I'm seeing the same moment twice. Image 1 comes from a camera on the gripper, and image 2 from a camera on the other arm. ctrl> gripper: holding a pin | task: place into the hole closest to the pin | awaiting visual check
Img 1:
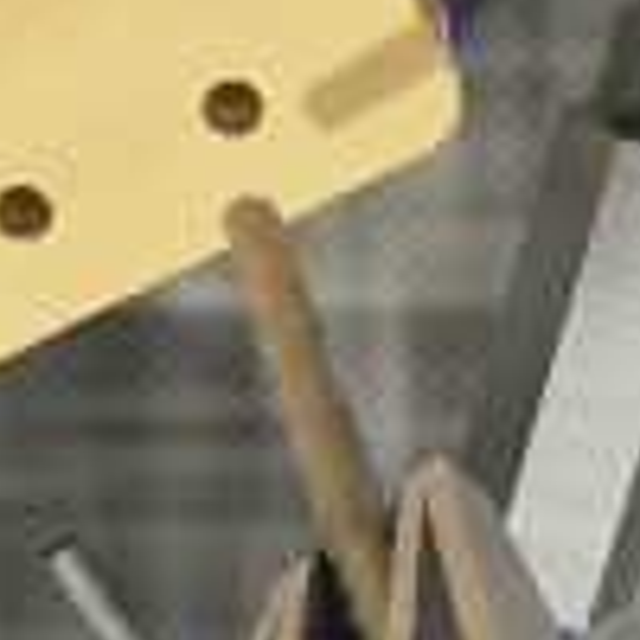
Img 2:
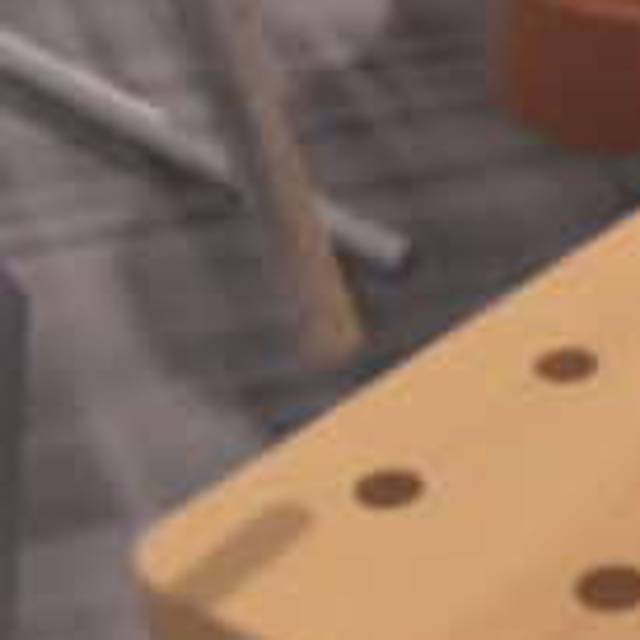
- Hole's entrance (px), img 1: [232, 108]
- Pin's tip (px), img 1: [250, 219]
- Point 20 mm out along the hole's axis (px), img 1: [228, 215]
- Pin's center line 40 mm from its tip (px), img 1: [355, 518]
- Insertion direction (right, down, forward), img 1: [-0.05, -0.48, 0.87]
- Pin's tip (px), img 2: [330, 342]
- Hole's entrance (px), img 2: [388, 489]
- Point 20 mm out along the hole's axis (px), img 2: [356, 242]
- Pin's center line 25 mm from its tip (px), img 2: [214, 25]
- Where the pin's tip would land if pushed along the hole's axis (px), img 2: [346, 457]
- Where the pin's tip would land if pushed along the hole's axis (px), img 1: [251, 167]
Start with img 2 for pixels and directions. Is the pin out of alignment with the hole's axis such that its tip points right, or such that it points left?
Right
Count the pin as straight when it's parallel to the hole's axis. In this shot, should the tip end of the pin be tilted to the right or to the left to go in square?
It should be tilted to the left.
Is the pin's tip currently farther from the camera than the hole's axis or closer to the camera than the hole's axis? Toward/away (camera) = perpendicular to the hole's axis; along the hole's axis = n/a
Farther
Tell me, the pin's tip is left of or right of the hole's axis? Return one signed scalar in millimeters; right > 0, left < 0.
-2.7
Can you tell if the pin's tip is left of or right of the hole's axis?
Left
